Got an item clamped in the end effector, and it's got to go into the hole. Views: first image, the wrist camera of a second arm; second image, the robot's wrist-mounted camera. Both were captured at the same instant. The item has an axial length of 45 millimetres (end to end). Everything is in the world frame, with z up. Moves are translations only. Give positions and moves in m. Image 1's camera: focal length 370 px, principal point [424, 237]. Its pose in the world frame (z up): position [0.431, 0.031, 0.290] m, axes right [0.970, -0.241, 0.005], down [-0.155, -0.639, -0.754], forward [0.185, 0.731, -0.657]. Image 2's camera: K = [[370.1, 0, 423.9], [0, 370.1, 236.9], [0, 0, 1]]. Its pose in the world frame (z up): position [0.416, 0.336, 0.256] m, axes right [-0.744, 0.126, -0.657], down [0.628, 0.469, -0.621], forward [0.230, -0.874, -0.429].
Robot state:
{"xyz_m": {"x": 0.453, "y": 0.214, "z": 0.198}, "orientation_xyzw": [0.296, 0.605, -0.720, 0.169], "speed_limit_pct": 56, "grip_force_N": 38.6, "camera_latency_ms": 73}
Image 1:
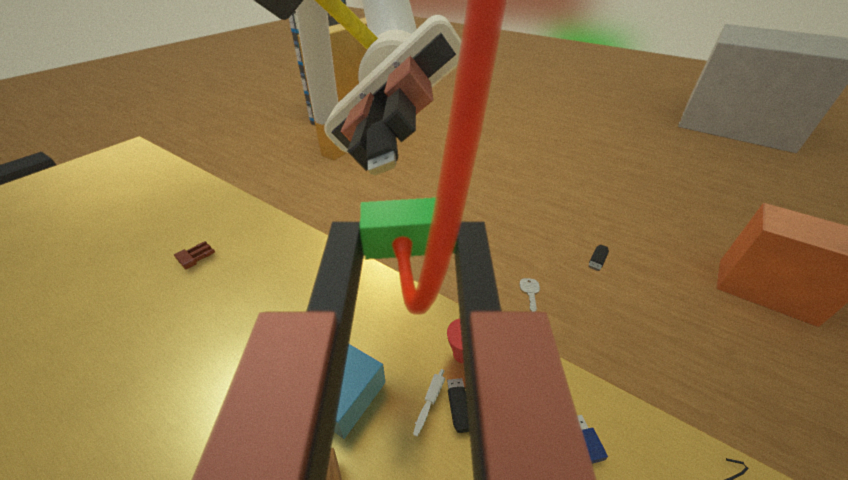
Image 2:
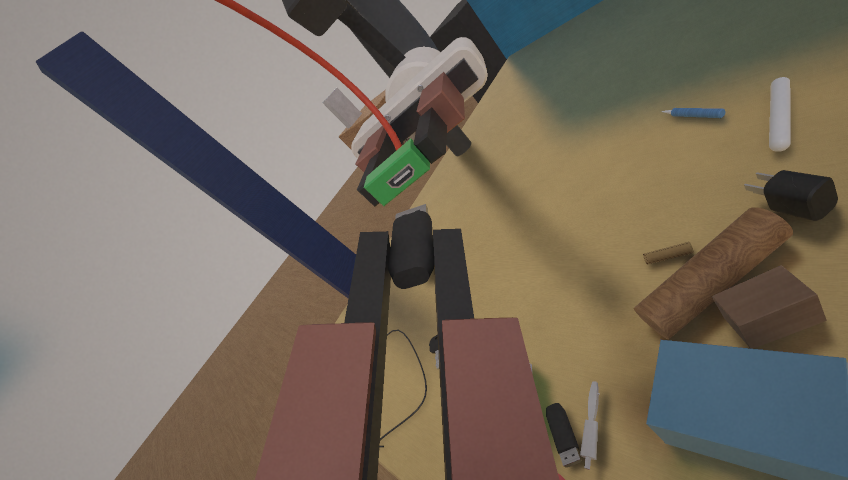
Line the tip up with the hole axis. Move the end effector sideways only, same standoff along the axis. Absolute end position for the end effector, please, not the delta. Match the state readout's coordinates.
{"x": 0.459, "y": 0.213, "z": 0.201}
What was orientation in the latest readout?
[0.296, 0.605, -0.720, 0.169]
